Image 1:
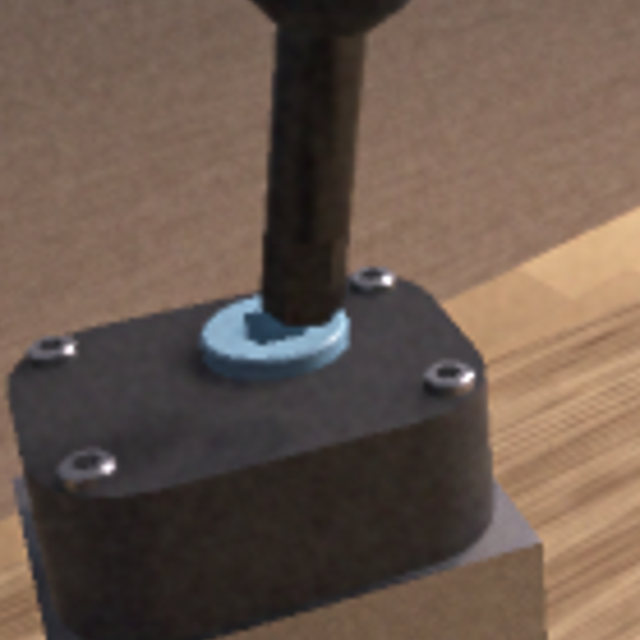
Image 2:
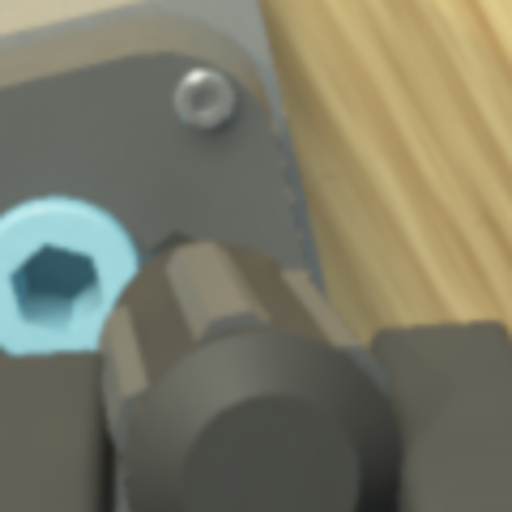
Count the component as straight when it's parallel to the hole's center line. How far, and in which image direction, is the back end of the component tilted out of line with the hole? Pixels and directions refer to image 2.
3° to the right
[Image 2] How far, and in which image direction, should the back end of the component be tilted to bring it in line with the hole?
3° to the left
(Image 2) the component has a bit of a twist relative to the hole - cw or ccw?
cw
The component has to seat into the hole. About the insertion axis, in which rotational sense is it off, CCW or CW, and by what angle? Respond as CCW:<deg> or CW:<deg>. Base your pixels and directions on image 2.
CW:9
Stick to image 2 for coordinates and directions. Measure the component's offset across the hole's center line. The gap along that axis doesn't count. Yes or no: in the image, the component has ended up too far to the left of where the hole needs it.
No
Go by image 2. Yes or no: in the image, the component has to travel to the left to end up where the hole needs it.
Yes
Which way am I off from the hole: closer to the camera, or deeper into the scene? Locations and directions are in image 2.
Closer to the camera.
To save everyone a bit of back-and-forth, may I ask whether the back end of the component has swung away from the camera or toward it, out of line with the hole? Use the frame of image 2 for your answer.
Toward
